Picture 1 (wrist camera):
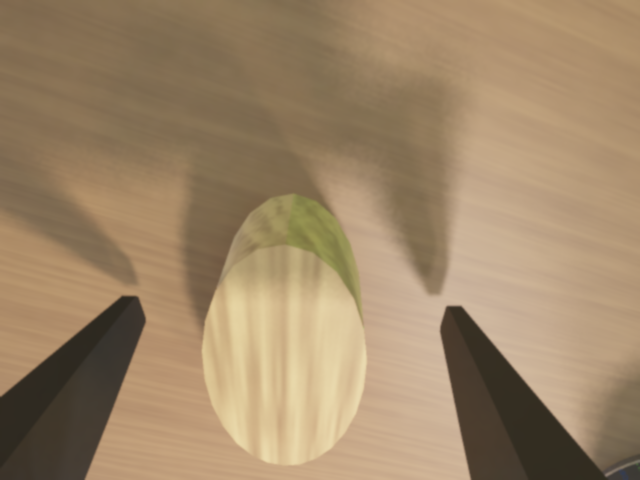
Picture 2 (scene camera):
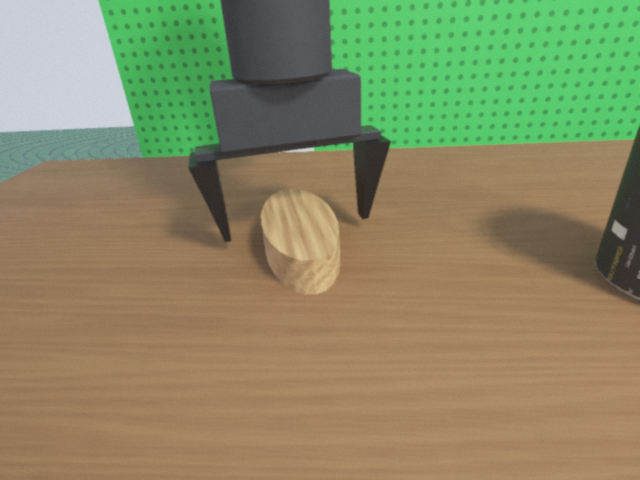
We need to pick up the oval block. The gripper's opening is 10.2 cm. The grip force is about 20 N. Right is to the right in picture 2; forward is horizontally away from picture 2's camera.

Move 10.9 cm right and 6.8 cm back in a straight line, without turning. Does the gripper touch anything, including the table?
Yes
